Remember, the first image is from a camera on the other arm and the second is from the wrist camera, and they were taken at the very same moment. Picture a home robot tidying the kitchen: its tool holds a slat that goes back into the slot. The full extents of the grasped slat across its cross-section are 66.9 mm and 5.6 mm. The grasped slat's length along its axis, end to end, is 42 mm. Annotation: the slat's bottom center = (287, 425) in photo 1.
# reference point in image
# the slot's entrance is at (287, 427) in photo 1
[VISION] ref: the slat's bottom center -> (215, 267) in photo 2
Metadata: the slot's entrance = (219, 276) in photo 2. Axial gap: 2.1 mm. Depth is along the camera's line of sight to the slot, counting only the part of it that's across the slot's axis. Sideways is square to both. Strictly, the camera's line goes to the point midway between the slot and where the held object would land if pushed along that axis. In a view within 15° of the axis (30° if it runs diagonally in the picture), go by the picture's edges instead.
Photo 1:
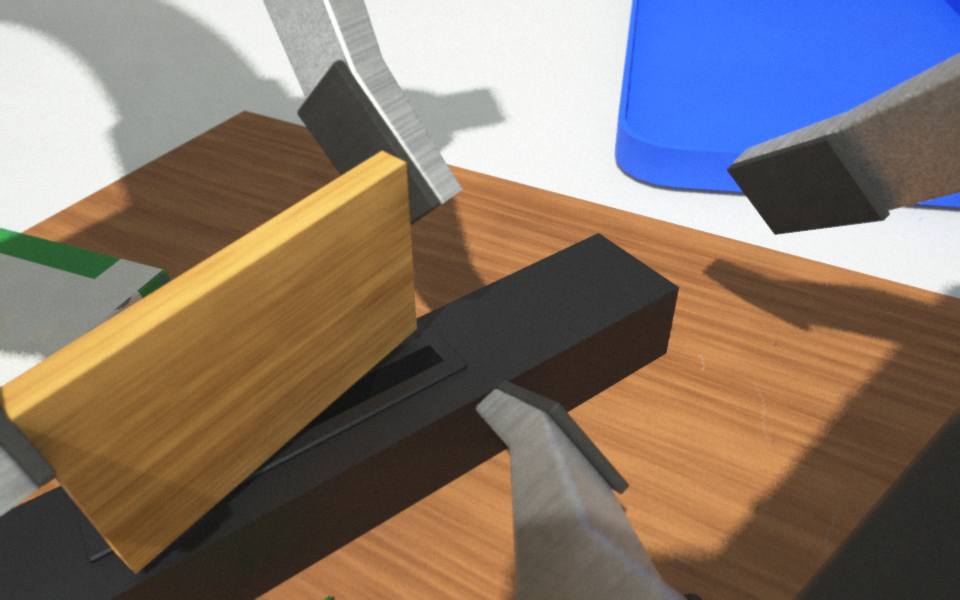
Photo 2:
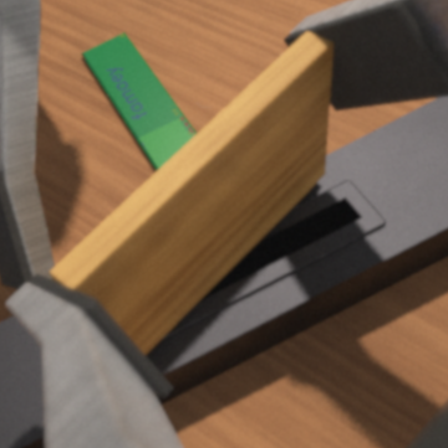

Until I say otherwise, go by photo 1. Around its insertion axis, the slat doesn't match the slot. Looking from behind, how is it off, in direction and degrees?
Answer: Counter-clockwise by 18°

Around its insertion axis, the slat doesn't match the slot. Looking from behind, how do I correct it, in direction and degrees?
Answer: Clockwise by 18°

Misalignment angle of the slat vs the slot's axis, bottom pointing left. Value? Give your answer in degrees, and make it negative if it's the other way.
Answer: 1

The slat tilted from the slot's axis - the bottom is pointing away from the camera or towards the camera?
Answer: away

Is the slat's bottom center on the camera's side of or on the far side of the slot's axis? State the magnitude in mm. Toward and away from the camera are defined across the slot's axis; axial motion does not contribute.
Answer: camera's side, 1.5 mm
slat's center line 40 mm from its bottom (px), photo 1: (238, 267)
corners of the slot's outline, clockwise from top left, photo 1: (98, 507), (429, 344), (444, 360), (105, 533)
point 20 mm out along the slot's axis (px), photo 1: (260, 353)
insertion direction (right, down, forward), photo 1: [0.04, 0.76, 0.65]
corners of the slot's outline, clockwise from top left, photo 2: (78, 334), (345, 197), (362, 217), (89, 358)
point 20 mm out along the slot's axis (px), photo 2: (218, 236)
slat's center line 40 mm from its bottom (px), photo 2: (197, 159)
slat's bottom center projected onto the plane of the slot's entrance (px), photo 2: (215, 271)
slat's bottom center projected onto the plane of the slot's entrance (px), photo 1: (290, 432)

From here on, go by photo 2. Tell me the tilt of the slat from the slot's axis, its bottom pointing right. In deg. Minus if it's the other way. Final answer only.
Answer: 3
